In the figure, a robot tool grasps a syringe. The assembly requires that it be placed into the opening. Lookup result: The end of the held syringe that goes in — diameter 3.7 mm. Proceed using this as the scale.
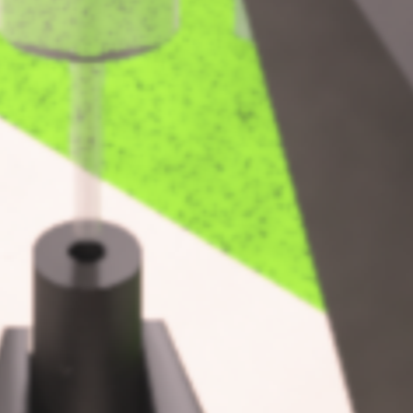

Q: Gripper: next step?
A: It's lined up and straight, so slide it straight in.
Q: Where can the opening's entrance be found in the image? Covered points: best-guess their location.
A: (87, 251)
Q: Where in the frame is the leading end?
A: (87, 230)
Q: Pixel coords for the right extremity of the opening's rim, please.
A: (107, 251)
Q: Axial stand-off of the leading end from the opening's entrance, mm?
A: 2 mm
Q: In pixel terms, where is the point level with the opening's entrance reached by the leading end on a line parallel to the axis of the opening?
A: (87, 250)
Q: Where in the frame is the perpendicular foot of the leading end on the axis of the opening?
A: (87, 231)
